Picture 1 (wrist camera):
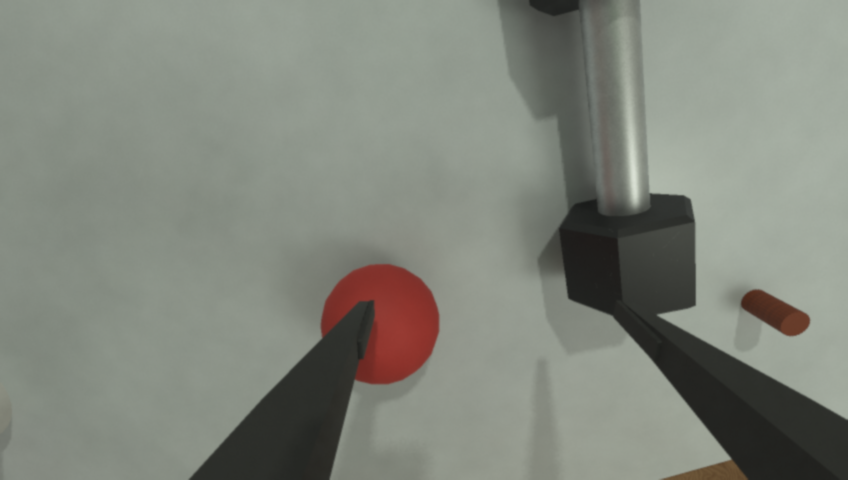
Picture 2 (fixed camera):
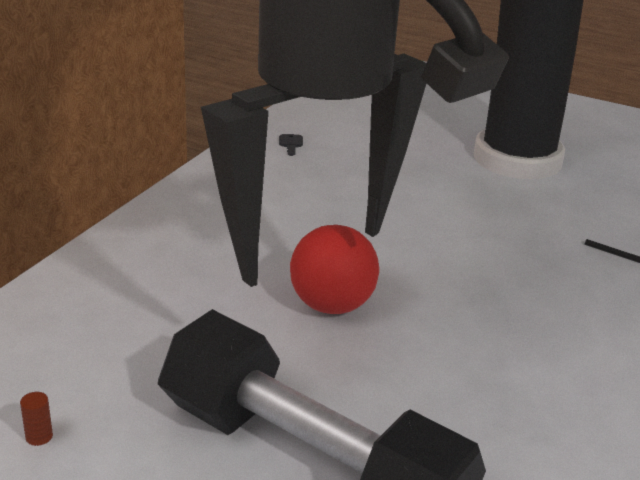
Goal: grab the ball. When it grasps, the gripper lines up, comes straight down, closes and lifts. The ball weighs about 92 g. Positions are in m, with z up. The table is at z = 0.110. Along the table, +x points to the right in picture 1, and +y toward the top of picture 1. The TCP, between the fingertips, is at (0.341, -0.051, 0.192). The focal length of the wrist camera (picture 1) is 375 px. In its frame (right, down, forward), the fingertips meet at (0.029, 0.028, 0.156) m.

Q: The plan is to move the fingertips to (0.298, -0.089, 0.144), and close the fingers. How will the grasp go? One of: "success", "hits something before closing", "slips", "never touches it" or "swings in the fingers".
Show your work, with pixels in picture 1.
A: Open fingertips: (314, 325) and (487, 326)
Their height above the table: 0.034 m
Way in: clear.
The fingers overlap it by 0.033 m from their tips.
Width at the pads: 0.065 m
Once gripped, the pads press on it head-on.
Weight: about 92 g
Center of mass: (381, 322), 0.002 m horizontally from the middle of where it's gripped
The pads can hold that.
Answer: success

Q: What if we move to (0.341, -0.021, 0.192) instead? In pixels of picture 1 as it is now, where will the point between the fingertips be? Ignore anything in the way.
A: (498, 240)

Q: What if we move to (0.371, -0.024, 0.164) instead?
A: (553, 227)

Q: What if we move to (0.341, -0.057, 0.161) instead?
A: (482, 287)

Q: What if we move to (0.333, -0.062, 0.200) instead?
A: (475, 340)

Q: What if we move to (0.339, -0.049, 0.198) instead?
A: (493, 311)

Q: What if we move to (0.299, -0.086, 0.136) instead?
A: (403, 313)
